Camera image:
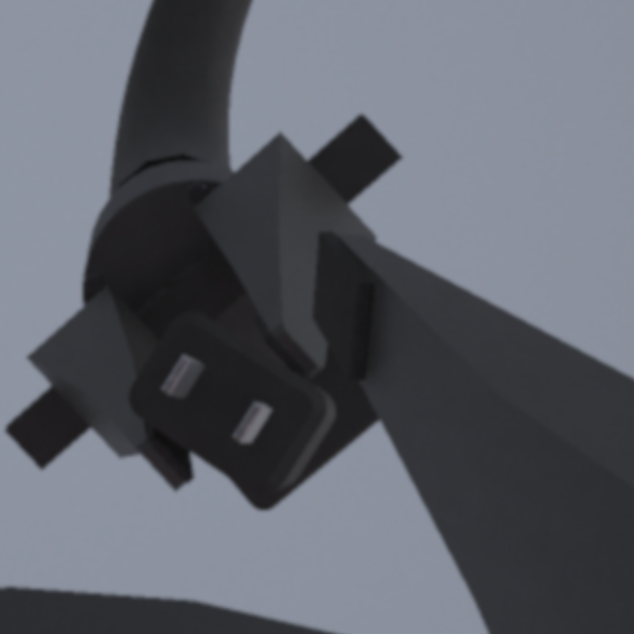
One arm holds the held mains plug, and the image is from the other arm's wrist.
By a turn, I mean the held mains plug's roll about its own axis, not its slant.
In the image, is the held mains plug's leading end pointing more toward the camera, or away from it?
Toward
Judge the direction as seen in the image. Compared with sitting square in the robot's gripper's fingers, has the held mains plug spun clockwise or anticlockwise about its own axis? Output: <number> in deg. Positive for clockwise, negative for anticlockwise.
-17.1
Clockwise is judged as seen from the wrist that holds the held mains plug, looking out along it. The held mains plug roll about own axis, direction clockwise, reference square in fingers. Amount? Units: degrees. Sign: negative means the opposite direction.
+17.1
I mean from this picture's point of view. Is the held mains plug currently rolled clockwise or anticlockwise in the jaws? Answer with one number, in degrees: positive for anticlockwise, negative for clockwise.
+17.1
